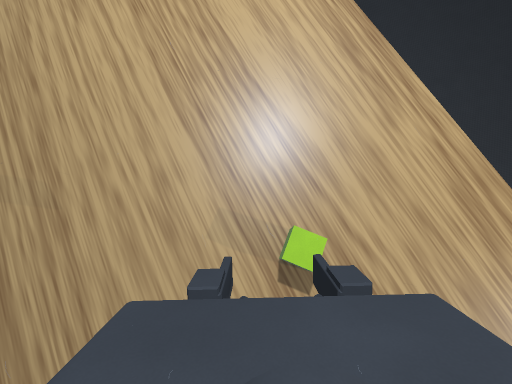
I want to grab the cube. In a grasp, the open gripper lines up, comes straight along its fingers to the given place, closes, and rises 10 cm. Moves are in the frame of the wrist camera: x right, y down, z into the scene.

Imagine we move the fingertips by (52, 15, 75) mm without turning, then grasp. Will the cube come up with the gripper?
No

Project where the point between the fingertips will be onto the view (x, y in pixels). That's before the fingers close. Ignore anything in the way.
(319, 260)

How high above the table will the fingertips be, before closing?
25 mm

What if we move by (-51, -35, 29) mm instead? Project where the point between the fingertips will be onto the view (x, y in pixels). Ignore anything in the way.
(207, 215)

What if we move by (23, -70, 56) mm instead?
(293, 175)

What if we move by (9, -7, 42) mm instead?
(279, 246)

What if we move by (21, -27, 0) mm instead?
(303, 230)
